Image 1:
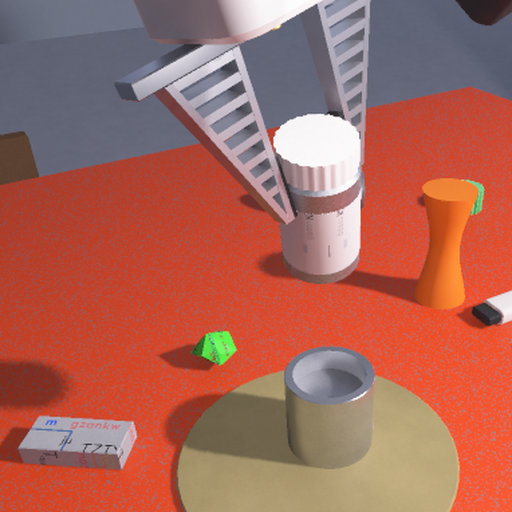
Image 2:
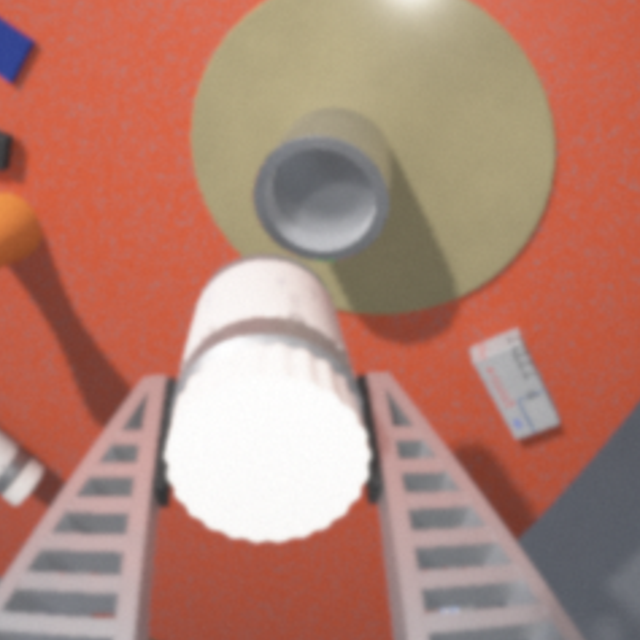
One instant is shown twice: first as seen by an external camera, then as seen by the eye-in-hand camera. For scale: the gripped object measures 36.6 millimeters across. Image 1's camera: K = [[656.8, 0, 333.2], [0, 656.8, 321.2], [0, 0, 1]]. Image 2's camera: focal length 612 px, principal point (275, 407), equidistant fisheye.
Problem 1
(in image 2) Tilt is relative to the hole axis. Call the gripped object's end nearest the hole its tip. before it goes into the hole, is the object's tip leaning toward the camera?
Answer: no

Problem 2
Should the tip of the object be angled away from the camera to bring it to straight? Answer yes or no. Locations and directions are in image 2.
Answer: no

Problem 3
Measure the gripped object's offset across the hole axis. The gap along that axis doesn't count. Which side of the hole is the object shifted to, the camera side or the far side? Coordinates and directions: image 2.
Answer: The far side, 10.5 mm.

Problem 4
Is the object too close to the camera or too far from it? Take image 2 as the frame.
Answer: Too far

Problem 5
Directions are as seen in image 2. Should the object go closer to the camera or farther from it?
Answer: Closer

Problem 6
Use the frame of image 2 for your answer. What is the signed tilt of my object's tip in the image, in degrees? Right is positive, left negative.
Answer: -8.5°

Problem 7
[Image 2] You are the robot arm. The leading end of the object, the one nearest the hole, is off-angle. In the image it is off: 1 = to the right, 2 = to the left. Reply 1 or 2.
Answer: 2

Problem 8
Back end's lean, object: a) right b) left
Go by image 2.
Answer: a

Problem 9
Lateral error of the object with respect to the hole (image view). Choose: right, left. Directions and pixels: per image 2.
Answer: Left

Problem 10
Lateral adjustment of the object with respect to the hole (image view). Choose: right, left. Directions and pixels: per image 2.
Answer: Right

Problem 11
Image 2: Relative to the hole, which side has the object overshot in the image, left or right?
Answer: Left
